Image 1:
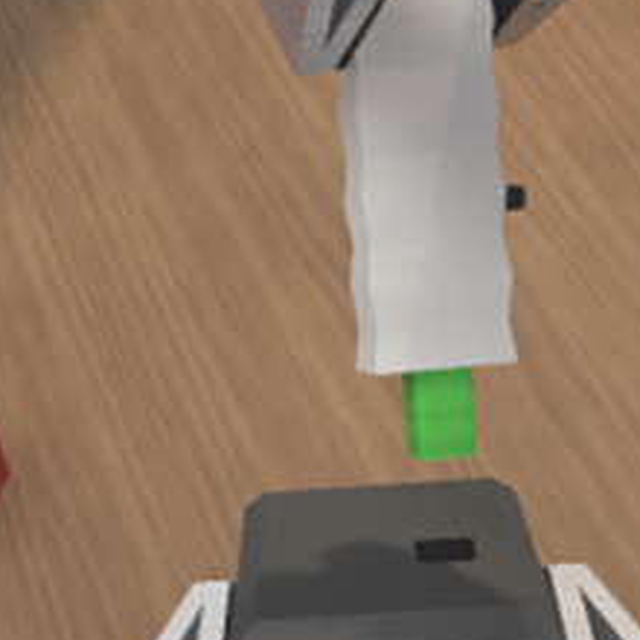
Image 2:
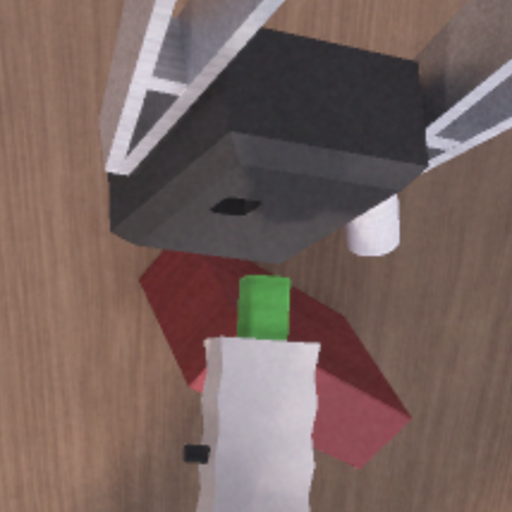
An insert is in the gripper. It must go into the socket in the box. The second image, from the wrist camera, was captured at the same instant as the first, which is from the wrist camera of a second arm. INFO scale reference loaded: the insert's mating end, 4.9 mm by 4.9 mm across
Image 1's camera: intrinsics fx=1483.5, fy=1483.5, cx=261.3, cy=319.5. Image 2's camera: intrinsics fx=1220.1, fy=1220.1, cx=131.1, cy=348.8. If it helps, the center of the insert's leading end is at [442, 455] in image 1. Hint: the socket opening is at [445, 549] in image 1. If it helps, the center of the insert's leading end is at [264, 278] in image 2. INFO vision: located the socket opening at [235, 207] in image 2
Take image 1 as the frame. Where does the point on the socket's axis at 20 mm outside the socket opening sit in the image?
[432, 325]
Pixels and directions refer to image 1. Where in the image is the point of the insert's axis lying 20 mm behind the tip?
[424, 206]
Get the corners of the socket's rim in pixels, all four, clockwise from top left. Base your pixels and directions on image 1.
[413, 539], [472, 535], [478, 559], [417, 563]
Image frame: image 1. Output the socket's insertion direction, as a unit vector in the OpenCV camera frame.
[0.08, 0.96, 0.26]
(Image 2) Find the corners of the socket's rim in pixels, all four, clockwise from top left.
[206, 212], [227, 196], [264, 202], [243, 217]
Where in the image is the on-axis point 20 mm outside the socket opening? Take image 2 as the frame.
[245, 369]
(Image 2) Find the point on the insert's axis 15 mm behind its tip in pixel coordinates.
[258, 410]
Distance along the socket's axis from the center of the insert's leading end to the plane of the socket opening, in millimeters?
10.6 mm
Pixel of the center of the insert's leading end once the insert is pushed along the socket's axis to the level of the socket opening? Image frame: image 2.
[259, 191]
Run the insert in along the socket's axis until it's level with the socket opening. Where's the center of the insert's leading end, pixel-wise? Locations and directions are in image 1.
[448, 575]
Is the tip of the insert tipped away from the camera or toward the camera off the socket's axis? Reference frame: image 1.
toward
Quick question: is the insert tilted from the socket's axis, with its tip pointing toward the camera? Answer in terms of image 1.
yes
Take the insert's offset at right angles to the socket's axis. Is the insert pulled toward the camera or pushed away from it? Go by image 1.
pulled
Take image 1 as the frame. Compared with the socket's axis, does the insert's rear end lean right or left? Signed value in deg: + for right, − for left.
-1
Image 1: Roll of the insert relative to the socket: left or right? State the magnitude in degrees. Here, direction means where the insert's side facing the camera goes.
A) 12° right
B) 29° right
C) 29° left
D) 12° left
A
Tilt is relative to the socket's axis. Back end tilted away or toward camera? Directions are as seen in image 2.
away
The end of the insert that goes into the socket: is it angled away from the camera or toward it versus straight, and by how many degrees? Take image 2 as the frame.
Toward the camera, 11°
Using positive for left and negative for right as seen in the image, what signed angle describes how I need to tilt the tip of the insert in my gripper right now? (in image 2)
7°
